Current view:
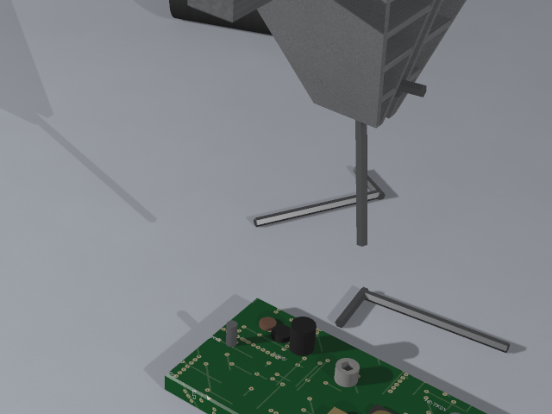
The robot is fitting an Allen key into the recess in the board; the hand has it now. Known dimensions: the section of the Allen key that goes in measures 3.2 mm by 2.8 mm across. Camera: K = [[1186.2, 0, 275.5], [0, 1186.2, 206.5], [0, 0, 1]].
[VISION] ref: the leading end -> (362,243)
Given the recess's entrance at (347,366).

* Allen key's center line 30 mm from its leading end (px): (361,141)
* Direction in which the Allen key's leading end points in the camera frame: [0.04, 0.85, 0.53]
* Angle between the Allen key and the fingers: 6 degrees
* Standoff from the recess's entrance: 42.6 mm
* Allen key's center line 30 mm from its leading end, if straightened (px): (373,145)
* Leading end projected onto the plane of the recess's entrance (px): (347,365)

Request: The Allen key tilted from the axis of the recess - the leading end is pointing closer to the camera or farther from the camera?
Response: Closer

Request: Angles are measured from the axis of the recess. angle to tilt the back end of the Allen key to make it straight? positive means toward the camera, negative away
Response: +2°

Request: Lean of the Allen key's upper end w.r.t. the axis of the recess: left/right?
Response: Left

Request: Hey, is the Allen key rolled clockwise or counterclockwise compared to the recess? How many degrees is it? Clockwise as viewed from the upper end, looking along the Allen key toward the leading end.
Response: Hard to tell from this view: somewhere between 12 degrees clockwise and 18 degrees counterclockwise. I'd look again from closer, or from another side.
